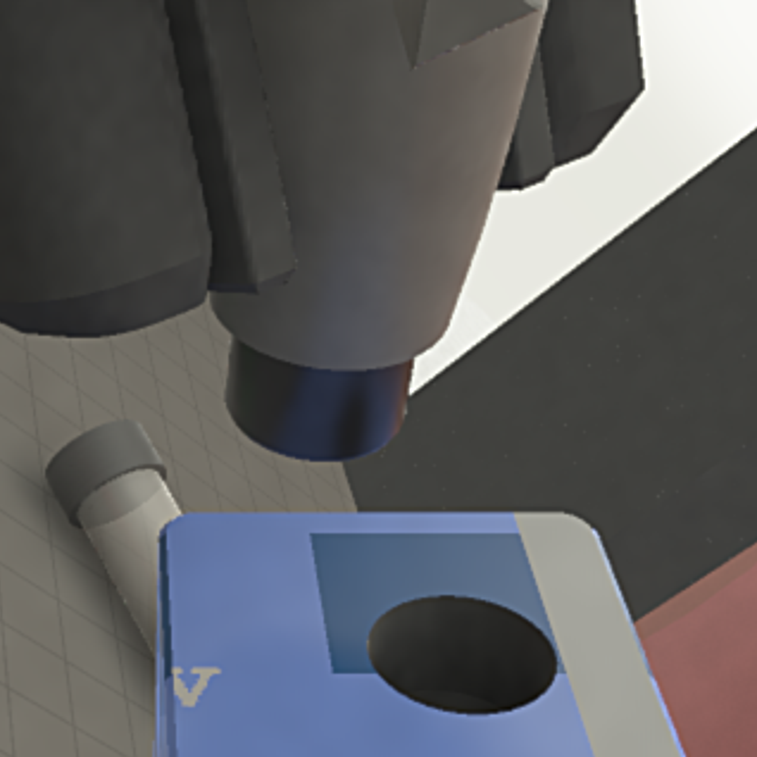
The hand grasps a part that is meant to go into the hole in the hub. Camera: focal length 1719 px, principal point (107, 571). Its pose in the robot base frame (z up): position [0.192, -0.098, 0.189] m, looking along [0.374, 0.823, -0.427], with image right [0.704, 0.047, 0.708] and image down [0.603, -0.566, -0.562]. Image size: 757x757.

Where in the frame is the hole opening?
(461, 652)
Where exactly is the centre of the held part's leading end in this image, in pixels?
(313, 409)
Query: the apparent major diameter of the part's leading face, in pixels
180
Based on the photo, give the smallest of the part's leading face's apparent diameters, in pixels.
105
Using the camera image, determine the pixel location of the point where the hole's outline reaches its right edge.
(557, 664)
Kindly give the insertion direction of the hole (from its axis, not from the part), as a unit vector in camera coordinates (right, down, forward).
[0.00, 0.80, 0.60]
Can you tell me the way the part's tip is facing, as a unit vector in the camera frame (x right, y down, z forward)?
[-0.04, 0.75, 0.67]
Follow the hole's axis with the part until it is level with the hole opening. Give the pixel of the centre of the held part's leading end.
(301, 555)
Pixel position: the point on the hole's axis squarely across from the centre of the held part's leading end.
(485, 501)
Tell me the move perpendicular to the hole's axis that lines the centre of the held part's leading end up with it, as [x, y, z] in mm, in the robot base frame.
[4.7, -6.5, 4.3]
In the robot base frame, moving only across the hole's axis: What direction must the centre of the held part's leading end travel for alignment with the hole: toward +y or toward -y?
-y
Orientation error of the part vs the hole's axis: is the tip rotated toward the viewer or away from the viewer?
away
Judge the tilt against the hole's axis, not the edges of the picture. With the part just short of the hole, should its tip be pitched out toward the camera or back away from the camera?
Out toward the camera
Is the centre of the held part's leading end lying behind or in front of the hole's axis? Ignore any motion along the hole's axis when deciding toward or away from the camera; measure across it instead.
behind
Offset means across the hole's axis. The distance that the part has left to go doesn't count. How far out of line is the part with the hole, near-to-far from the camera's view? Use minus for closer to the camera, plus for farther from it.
+5.5 mm
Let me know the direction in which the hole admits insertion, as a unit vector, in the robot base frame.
[0.71, 0.04, -0.71]
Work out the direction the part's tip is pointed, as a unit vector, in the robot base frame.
[0.67, 0.12, -0.73]
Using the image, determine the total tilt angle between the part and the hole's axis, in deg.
5
